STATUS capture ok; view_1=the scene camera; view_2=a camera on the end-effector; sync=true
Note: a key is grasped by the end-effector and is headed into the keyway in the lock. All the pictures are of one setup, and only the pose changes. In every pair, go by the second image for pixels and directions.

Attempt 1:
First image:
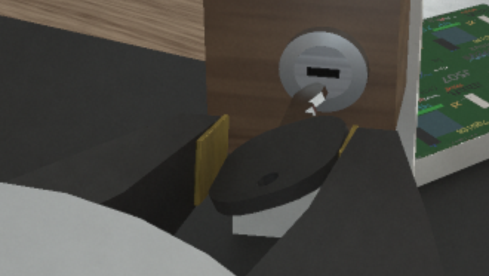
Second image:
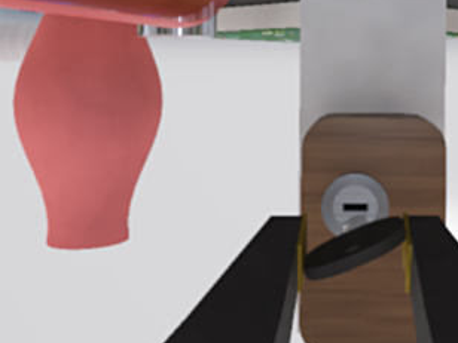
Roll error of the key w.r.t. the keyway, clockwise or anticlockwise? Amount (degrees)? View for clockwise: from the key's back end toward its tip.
anticlockwise, 23°

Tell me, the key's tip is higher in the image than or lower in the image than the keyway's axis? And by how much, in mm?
lower, 1.4 mm
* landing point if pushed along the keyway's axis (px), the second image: [355, 212]
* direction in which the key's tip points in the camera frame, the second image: [-0.03, 0.02, 1.00]

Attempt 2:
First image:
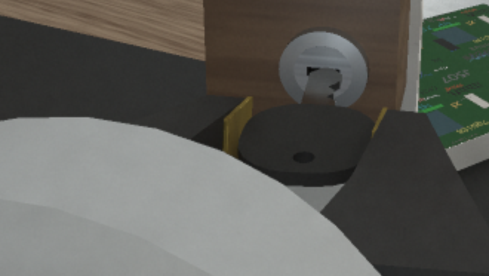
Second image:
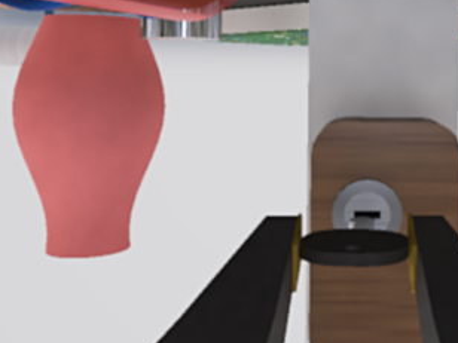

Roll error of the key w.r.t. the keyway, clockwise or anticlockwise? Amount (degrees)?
0°

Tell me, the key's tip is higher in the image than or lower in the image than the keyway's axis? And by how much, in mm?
lower, 1.1 mm
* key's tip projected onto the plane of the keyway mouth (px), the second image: [362, 219]
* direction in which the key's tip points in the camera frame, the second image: [0.03, 0.03, 1.00]

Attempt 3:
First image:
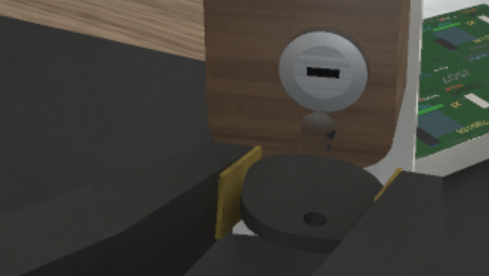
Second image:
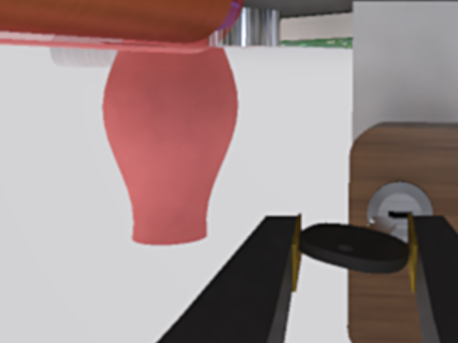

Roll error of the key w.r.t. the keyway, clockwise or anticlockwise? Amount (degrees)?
clockwise, 10°

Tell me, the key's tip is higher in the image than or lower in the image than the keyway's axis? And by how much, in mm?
higher, 1.9 mm
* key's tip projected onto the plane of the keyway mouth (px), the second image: [392, 208]
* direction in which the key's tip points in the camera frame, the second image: [0.26, 0.02, 0.97]

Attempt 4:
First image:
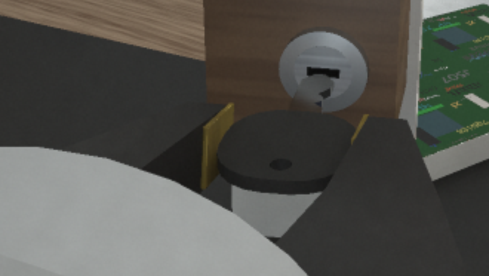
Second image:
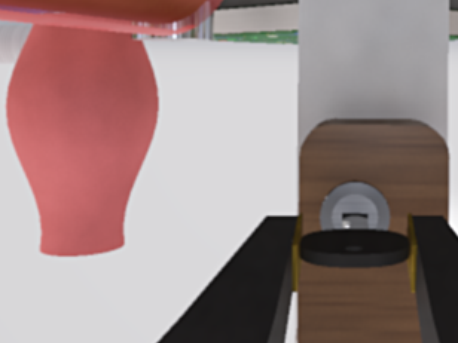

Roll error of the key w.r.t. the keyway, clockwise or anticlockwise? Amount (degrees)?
0°

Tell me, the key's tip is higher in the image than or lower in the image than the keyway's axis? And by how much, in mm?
0.0 mm
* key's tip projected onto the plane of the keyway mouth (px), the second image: [355, 217]
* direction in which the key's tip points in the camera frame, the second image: [-0.03, 0.02, 1.00]

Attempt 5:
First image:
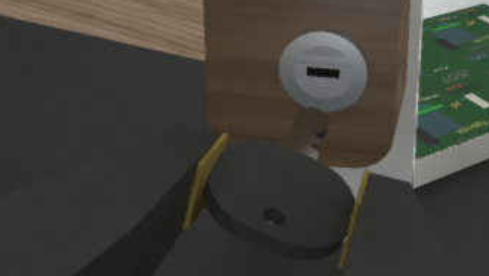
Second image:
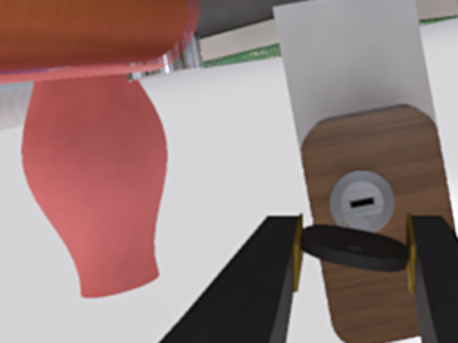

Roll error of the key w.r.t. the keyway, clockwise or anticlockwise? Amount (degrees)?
clockwise, 21°

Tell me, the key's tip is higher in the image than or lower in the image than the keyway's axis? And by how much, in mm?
lower, 1.0 mm
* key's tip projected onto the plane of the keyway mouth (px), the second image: [355, 206]
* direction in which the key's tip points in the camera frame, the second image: [-0.03, 0.02, 1.00]
